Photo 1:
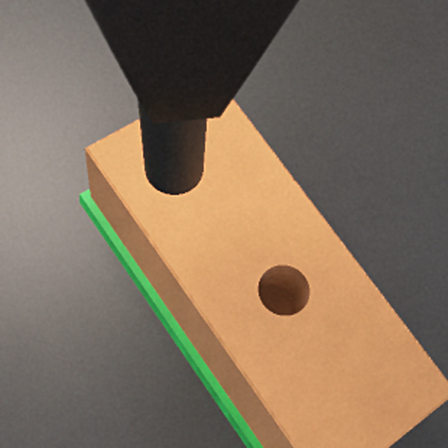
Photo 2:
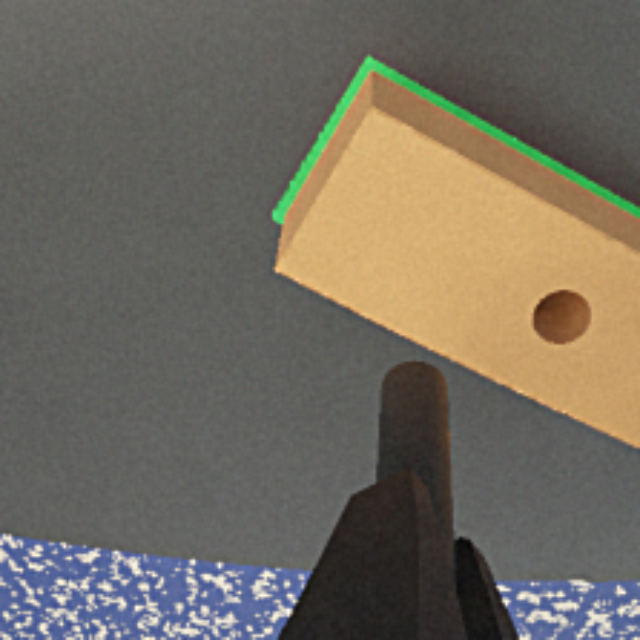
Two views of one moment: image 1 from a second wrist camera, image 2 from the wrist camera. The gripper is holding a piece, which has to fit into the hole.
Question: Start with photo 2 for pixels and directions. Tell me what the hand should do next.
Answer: Swing the piece's back end 3° to the right, pivoting on its tip. Shift the piece 26.1 mm to the right and 8.4 mm away from the viewer. Then guide it straight in.
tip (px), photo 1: (174,168)
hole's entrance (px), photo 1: (284,290)
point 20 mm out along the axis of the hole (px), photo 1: (303,259)
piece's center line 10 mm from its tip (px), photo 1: (173,142)
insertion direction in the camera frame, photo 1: [-0.17, 0.36, 0.92]
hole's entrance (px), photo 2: (562,317)
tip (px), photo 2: (414,389)
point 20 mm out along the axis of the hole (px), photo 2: (582,371)
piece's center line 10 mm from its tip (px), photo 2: (414,425)
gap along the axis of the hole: 27.6 mm
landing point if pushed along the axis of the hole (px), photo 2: (407,310)
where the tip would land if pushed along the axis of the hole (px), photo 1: (167,224)
